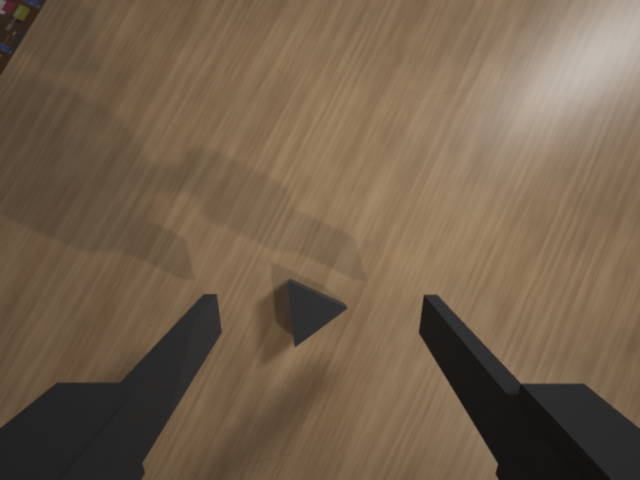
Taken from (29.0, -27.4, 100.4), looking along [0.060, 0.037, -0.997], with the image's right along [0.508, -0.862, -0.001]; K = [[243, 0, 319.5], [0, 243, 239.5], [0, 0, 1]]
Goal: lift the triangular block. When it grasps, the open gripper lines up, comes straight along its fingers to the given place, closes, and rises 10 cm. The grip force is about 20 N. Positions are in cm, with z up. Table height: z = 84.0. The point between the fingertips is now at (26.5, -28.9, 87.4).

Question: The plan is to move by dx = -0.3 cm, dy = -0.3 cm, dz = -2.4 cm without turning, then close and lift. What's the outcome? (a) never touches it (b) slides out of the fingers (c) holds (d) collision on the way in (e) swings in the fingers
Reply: c

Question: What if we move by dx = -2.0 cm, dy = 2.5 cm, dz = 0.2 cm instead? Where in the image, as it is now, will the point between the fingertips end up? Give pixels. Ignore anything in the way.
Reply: (258, 323)

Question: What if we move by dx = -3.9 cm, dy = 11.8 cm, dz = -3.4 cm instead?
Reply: (139, 261)
